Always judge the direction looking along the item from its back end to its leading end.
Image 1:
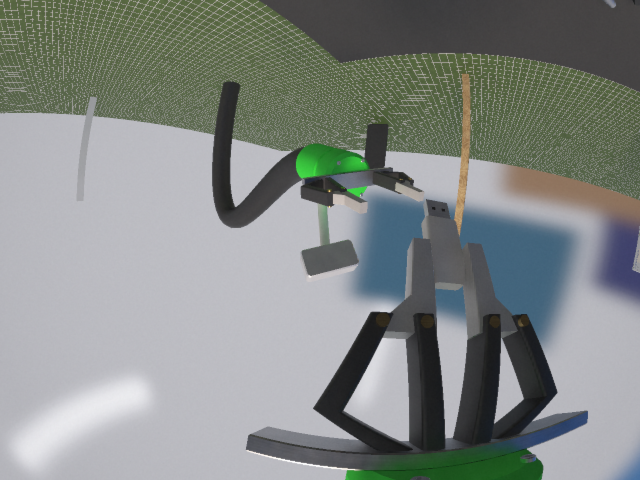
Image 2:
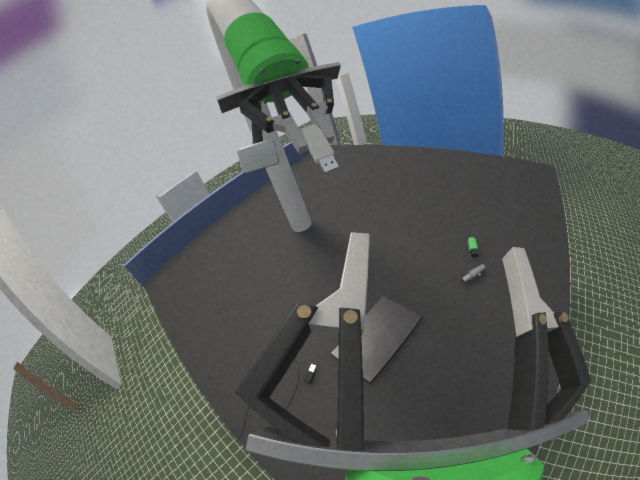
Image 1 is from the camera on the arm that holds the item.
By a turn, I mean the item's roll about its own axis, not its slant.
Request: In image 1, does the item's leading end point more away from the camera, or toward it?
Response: away
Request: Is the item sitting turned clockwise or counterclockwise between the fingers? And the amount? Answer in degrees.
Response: 5 deg clockwise
